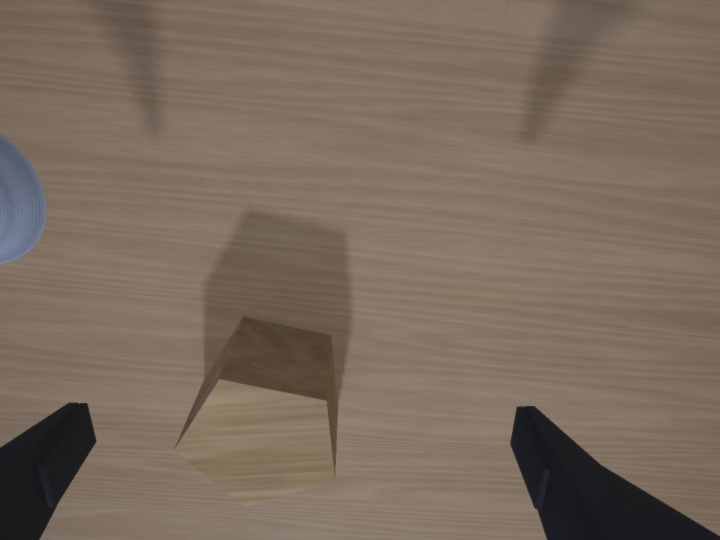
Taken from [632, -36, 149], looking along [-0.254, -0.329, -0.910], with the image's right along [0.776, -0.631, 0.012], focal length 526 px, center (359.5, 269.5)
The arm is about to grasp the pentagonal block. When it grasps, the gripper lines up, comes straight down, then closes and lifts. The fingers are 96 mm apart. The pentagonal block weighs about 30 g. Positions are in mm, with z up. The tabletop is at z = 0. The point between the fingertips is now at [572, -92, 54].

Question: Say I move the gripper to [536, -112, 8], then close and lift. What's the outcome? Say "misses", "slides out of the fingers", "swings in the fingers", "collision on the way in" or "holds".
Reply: holds

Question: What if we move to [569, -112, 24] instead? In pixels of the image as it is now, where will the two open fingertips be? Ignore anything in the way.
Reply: [186, 397] and [511, 400]

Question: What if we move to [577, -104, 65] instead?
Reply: [130, 478] and [577, 480]

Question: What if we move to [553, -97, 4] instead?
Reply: [135, 357] and [429, 360]
